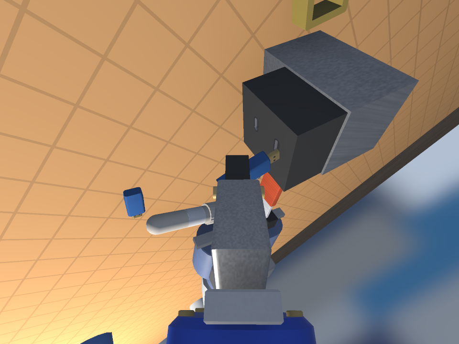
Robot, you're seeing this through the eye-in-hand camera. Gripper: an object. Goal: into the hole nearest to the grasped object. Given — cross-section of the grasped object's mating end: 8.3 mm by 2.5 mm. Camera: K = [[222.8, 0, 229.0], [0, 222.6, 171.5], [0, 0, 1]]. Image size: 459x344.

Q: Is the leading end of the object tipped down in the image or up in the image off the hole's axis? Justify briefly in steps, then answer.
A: Leading end at [278, 153]
10 mm back along its center line: [261, 163]
If it were straight, that would be at [261, 161]
The difference has a component of 2.0 px down in the image
At about 1.97 px/mm, that's 2.0 / 1.97 = 1.0 mm
Its tail end leans asin(1.0 / 10) = 6° that way, so its leading end points up in the image
Answer: Up

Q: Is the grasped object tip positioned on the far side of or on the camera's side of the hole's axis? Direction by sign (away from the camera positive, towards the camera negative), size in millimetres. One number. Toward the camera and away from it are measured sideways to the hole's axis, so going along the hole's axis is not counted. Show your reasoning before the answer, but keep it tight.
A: Leading end at [278, 153], hole at [276, 146]
Gap along the axis ≈ 1.8 mm
Pushed straight in, it lands at [281, 152]
Its miss has a component of 2.2 px towards the camera
Scale that way ≈ 0.88 px/mm
Offset = 2.2 / 0.88 = 2.5 mm
Answer: -2.5

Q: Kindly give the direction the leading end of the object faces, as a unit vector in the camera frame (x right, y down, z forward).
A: [0.85, -0.51, 0.07]

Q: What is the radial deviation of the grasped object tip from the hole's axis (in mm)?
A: 4.6 mm
